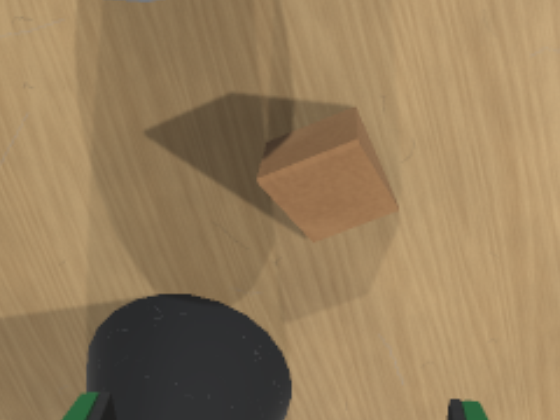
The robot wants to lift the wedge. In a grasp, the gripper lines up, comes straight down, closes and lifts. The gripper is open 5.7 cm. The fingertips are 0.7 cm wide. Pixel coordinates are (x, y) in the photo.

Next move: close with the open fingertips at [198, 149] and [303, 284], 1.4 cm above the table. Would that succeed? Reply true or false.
false
